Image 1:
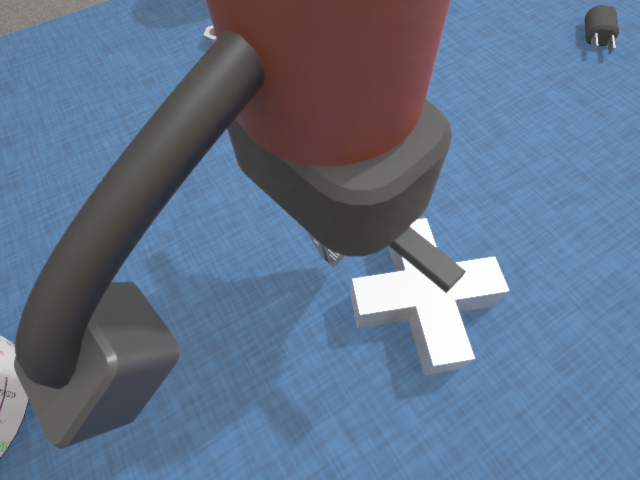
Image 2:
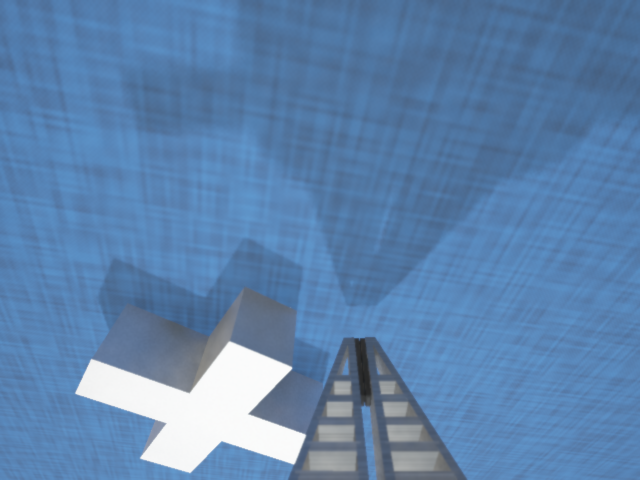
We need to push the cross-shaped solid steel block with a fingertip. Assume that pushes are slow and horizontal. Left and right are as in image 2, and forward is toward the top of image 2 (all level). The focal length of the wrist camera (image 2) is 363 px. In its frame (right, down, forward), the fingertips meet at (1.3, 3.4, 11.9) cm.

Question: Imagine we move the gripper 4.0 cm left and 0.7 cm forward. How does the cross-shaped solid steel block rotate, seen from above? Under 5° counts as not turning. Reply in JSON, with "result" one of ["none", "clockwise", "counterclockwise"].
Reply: {"result": "counterclockwise"}

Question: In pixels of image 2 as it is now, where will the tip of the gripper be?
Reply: (233, 327)

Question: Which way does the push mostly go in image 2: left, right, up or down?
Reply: left

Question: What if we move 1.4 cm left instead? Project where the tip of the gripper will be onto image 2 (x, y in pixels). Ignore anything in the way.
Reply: (315, 342)
